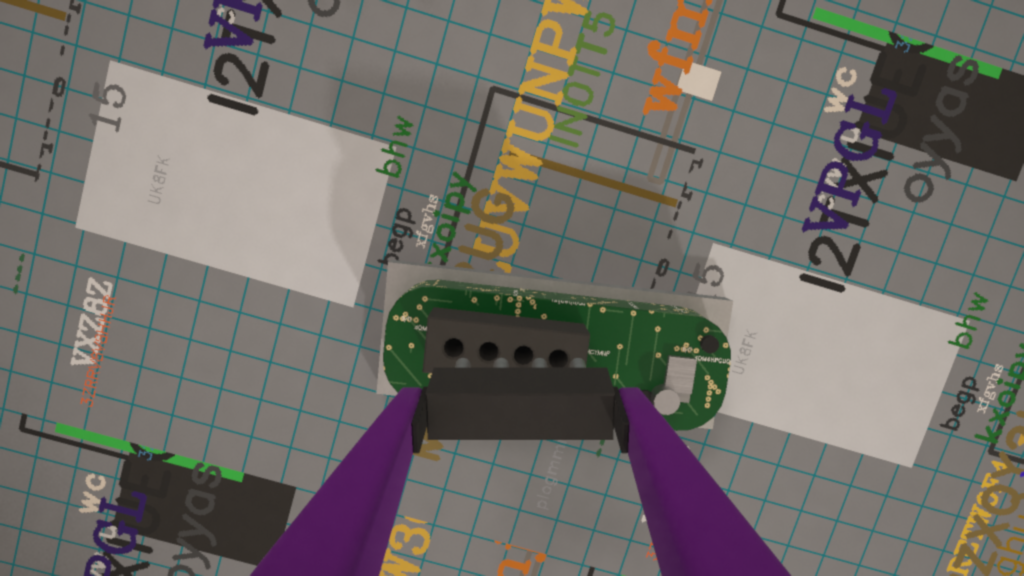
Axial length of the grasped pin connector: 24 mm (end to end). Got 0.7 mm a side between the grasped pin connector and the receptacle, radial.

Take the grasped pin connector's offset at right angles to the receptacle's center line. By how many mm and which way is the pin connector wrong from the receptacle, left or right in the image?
3 mm right
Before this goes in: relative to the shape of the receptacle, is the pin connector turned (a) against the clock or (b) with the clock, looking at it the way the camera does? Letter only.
a
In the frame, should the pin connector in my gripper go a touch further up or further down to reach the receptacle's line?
down
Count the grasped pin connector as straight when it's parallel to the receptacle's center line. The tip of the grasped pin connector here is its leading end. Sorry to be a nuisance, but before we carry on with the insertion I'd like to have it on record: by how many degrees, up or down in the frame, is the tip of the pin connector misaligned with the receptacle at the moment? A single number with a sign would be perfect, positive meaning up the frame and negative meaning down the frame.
+8°
